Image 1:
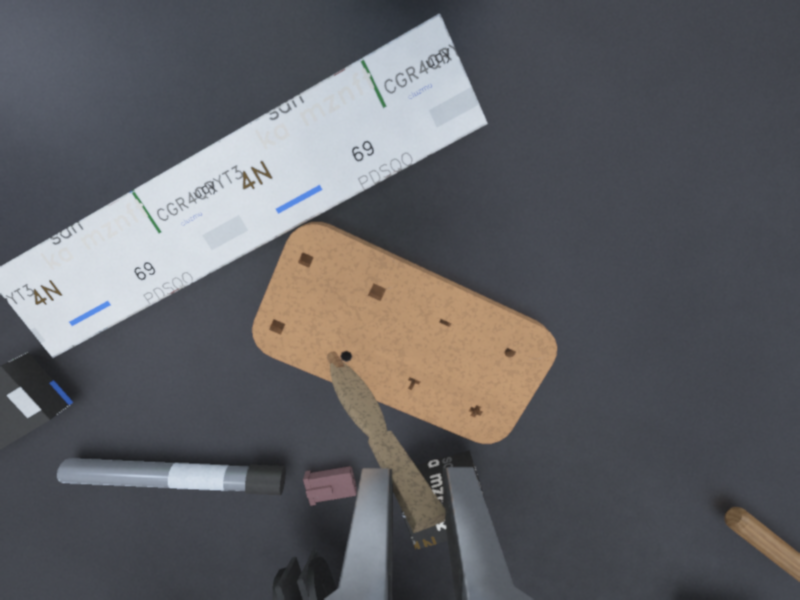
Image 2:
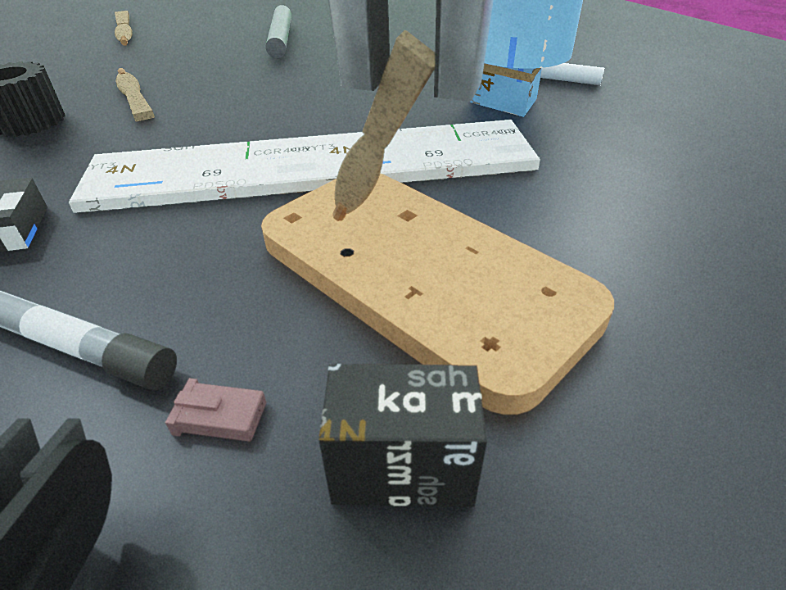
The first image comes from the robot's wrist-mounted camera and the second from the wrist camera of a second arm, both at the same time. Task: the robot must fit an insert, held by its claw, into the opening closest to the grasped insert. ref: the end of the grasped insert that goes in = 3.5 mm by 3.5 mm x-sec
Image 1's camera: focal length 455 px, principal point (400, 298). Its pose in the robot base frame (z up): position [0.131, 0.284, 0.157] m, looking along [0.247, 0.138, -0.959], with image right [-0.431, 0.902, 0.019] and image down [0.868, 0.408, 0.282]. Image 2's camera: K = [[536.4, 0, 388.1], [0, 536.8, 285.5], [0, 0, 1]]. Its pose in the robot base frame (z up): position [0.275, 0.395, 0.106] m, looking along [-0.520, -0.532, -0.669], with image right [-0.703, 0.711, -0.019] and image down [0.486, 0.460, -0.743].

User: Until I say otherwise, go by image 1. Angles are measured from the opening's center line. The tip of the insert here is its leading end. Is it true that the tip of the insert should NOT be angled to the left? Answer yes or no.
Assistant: yes

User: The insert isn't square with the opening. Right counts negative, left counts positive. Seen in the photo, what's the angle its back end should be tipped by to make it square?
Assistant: 30°

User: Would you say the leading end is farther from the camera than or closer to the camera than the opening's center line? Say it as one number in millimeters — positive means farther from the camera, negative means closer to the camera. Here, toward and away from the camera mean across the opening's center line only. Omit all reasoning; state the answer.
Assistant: -3

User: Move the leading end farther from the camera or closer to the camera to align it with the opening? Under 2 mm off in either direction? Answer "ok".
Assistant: Farther

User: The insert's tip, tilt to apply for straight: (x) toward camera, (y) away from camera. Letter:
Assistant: y

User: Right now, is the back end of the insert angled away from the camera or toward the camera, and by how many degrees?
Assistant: Away from the camera, 9 degrees

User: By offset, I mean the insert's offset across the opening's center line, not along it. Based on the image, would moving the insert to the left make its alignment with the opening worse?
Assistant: Yes

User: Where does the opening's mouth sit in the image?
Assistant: (346, 356)

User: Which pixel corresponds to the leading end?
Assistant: (331, 355)

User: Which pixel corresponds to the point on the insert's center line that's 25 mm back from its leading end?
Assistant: (361, 405)

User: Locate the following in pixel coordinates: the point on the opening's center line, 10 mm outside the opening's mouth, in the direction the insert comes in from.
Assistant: (343, 368)

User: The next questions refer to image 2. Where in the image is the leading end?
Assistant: (338, 215)

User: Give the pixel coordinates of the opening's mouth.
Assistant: (347, 252)

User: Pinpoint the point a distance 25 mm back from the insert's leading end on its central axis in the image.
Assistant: (361, 167)

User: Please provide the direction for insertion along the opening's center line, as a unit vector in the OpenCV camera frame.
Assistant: [0.02, 0.74, 0.67]

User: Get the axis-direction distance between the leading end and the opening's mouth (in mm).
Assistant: 9

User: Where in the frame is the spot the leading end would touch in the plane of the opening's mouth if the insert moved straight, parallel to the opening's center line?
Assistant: (341, 241)

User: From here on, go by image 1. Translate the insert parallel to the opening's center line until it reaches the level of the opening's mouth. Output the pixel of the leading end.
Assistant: (335, 344)

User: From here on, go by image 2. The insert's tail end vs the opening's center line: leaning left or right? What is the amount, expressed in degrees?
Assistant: 16° right

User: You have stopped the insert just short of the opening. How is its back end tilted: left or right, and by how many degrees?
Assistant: Right, 16°
